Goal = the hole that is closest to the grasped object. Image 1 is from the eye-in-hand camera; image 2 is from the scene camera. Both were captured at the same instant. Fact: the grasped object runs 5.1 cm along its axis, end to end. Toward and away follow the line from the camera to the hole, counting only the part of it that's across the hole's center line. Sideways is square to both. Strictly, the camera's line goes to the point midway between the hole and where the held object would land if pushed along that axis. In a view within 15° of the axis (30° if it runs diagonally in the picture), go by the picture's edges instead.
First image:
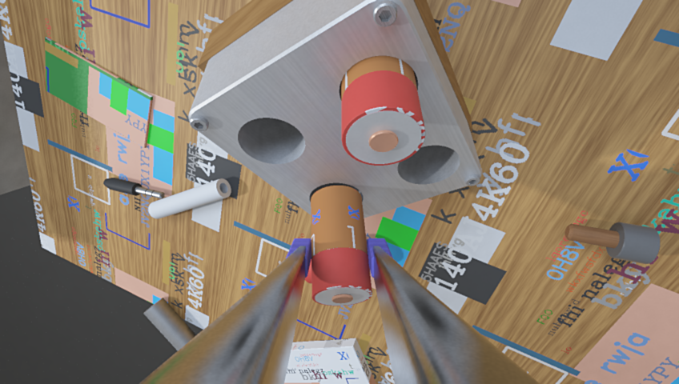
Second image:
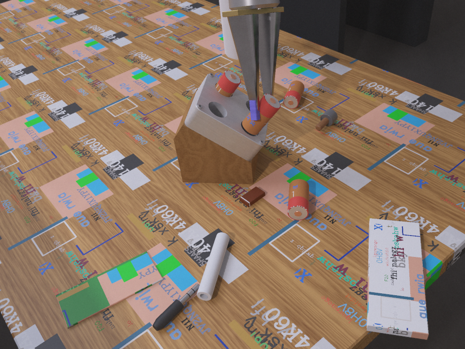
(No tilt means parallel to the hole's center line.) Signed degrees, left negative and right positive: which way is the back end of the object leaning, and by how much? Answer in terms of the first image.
+3°
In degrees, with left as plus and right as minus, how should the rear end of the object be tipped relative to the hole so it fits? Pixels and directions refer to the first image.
+3°
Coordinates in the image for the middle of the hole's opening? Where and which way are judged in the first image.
[336, 198]
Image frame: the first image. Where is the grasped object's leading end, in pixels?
[336, 199]
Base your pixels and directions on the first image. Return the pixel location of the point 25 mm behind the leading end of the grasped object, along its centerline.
[339, 244]
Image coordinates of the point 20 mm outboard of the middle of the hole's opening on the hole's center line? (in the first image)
[336, 233]
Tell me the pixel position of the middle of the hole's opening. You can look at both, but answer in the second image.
[250, 128]
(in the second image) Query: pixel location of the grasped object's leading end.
[250, 127]
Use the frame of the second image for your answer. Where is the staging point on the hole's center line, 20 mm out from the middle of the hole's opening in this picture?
[258, 118]
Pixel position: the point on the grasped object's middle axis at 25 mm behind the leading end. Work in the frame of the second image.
[261, 114]
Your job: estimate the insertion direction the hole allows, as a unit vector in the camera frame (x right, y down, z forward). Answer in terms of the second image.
[-0.50, 0.60, 0.63]
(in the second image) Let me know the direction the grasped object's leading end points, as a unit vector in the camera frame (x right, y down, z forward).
[-0.54, 0.61, 0.58]
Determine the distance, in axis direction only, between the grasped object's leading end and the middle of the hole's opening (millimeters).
1
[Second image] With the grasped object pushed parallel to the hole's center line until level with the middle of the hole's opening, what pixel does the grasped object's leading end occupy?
[249, 128]
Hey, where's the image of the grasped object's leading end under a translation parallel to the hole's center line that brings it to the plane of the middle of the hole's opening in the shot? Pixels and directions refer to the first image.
[336, 198]
